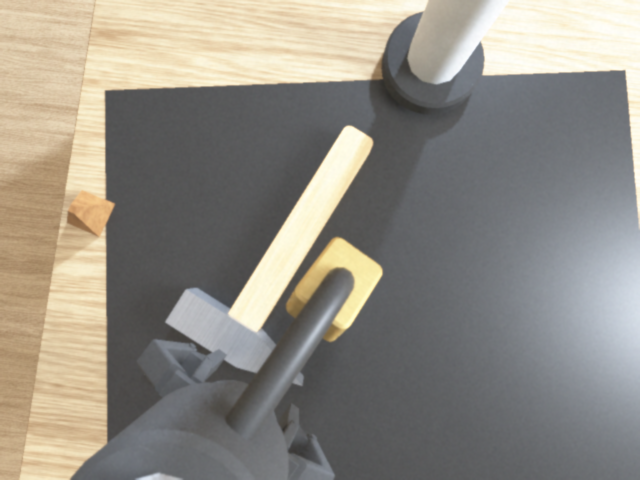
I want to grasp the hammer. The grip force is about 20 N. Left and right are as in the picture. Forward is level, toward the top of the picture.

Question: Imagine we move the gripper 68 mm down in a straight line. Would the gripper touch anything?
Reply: Yes.
